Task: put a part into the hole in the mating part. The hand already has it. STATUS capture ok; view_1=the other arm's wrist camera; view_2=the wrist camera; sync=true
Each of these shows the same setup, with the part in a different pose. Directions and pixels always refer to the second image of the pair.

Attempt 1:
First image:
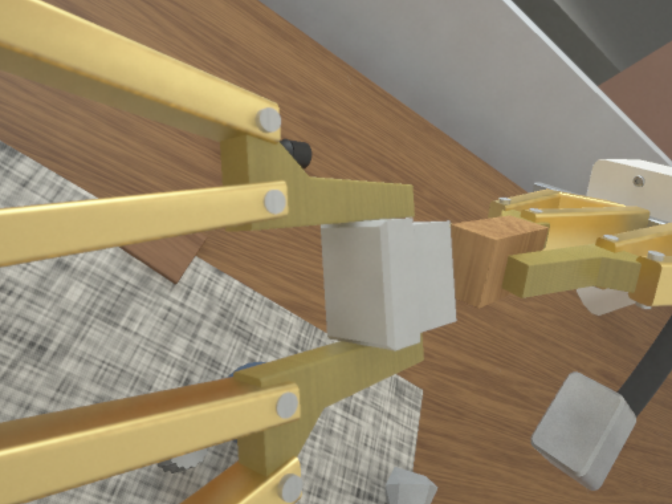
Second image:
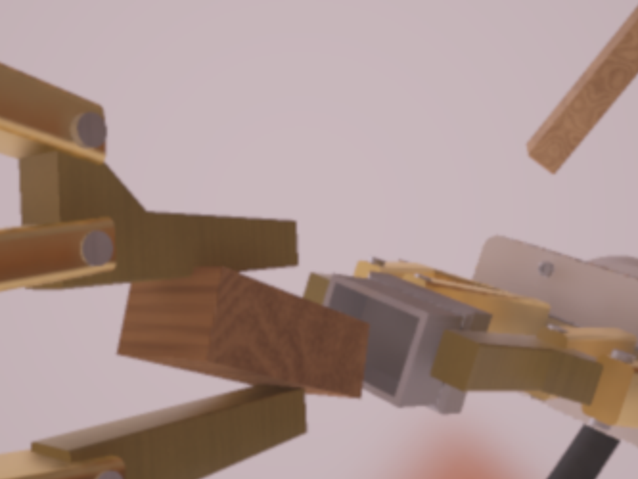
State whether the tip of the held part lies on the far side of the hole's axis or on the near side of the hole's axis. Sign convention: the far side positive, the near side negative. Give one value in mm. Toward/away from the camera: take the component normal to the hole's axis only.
+1.3
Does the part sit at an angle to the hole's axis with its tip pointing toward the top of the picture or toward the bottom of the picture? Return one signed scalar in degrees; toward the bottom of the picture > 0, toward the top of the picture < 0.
+9
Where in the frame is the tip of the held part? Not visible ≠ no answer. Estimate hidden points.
(322,358)
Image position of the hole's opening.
(363,337)

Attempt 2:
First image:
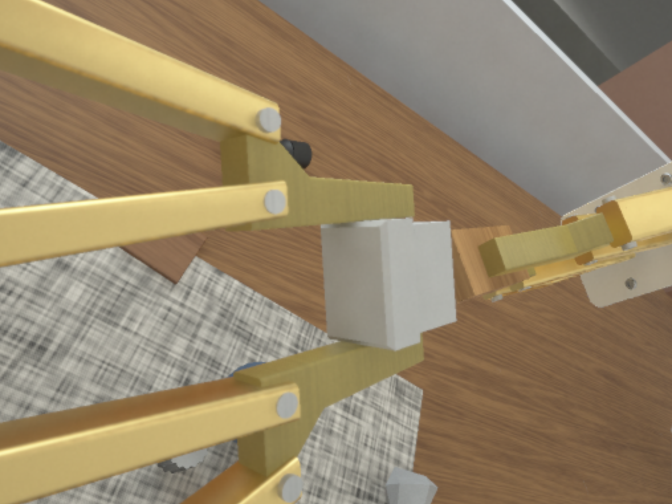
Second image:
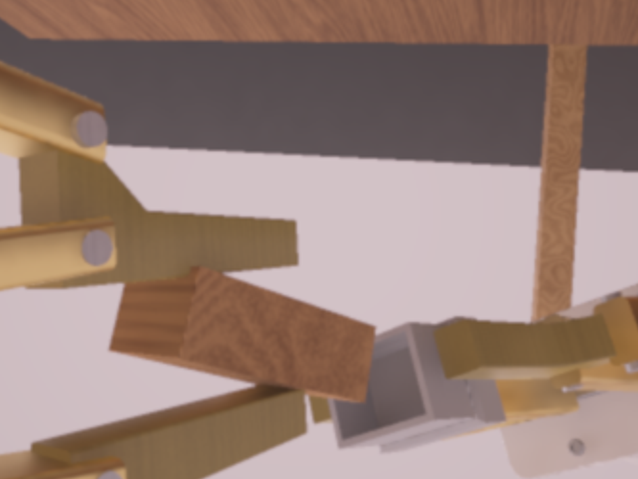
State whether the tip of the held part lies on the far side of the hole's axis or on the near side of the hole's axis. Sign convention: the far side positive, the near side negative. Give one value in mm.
-0.8
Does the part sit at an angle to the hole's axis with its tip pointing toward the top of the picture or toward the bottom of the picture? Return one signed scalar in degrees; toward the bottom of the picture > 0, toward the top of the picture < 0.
+10
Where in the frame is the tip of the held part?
(332,360)
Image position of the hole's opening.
(372,386)

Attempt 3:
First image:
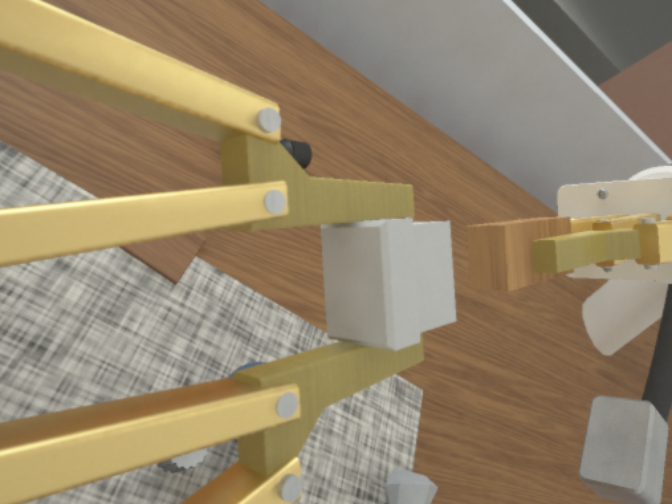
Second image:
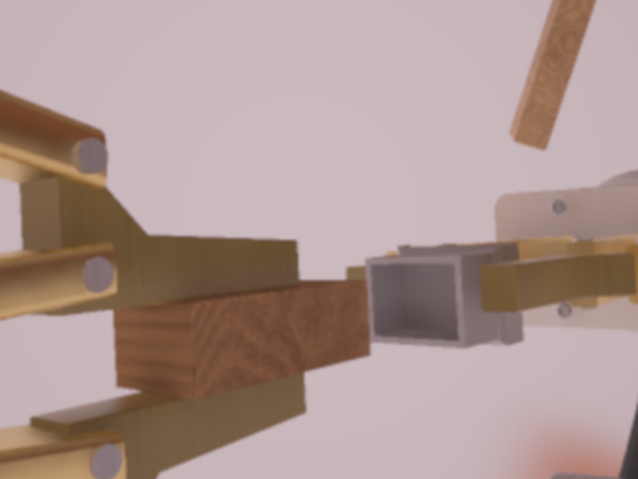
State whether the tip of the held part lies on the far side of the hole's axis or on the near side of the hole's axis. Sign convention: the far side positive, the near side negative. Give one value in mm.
0.0
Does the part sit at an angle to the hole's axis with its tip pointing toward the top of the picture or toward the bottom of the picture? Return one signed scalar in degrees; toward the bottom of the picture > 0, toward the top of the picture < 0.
0
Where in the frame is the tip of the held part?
(328,316)
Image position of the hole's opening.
(412,301)

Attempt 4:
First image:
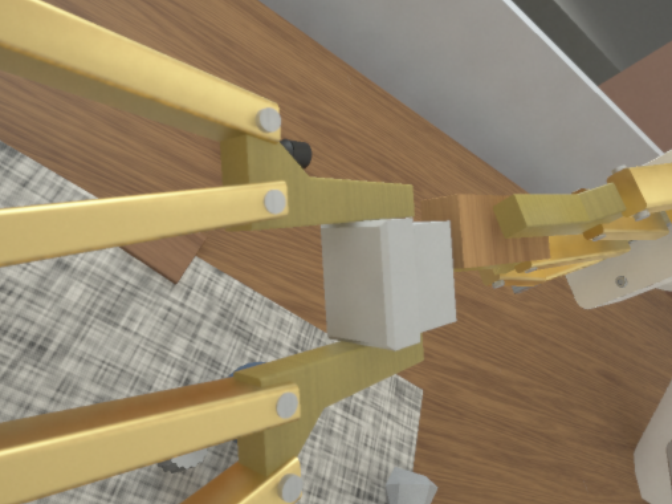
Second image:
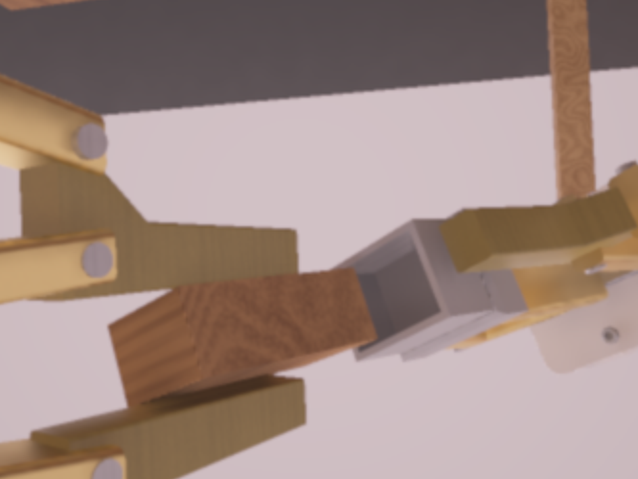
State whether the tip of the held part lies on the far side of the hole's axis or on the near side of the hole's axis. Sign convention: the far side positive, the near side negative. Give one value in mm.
+8.1
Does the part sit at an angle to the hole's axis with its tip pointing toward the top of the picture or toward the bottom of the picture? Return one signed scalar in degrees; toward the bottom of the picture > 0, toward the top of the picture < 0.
-2
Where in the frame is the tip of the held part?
(328,318)
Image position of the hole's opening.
(383,292)

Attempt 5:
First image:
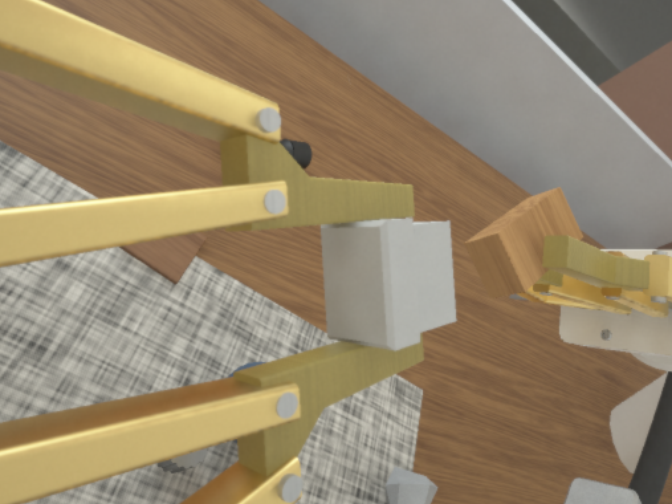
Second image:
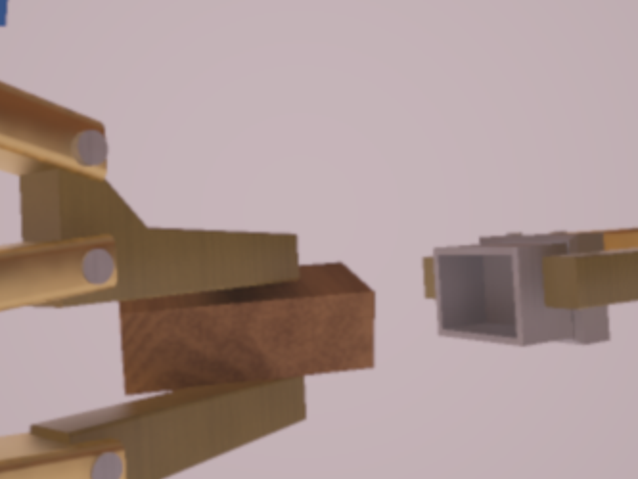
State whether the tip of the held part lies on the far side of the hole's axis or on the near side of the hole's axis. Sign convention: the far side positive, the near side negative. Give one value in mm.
-3.0
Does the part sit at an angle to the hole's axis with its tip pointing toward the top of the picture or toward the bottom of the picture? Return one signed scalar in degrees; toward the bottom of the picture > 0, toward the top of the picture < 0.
+2
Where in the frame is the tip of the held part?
(357,312)
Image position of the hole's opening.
(475,294)
